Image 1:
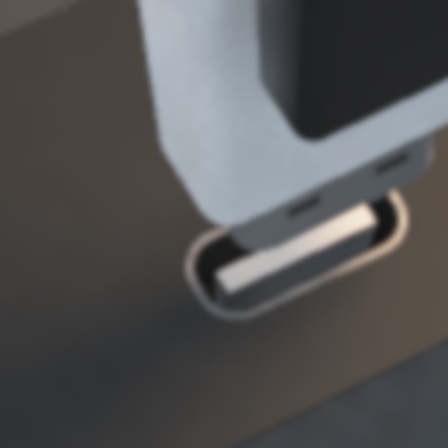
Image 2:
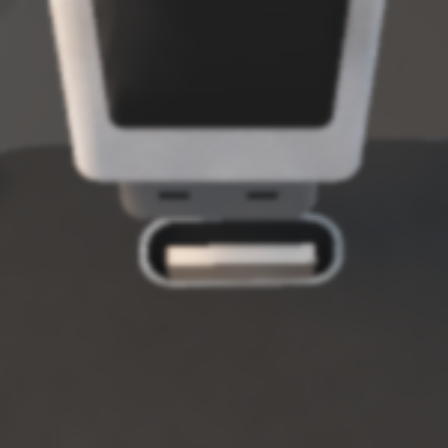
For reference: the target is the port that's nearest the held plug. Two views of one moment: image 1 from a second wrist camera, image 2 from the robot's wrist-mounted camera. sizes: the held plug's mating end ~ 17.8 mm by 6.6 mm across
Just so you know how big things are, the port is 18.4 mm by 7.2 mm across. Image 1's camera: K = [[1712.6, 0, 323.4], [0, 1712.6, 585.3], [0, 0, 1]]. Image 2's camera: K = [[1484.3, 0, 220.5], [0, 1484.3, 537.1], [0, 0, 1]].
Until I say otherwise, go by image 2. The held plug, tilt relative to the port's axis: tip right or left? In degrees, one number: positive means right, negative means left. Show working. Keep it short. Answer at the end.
Tip at [218, 190]
10 mm back along its center line: [218, 125]
If it were straight, that would be at [214, 115]
The difference has a component of 3.0 px right
At about 11.67 px/mm, that's 3.0 / 11.67 = 0.3 mm
Its rear end leans asin(0.3 / 10) = 2° that way, so its tip points left
So: -2
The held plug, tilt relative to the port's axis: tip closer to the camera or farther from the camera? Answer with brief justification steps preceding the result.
If it were straight, the held plug would be seen about 39° from end-on
It's seen about 33° from end-on
Its rear end leans 39 - 33 = 6° closer to the camera, so its tip points farther from the camera
So: farther
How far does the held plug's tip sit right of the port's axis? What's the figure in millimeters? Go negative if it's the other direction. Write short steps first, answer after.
Tip at [218, 190], port at [241, 249]
Gap along the axis ≈ 8.9 mm
Pushed straight in, it lands at [220, 249]
Its miss has a component of 20.1 px left
Scale that way ≈ 10.29 px/mm
Offset = 20.1 / 10.29 = 2.0 mm
So: -2.0
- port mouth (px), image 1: [297, 242]
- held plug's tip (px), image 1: [326, 183]
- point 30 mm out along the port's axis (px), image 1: [325, 44]
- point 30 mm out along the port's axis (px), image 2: [234, 18]
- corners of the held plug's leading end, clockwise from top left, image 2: [122, 159], [314, 159], [315, 221], [120, 221]
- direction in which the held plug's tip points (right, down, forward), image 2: [0.00, 0.33, 0.94]
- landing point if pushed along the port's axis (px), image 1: [318, 234]
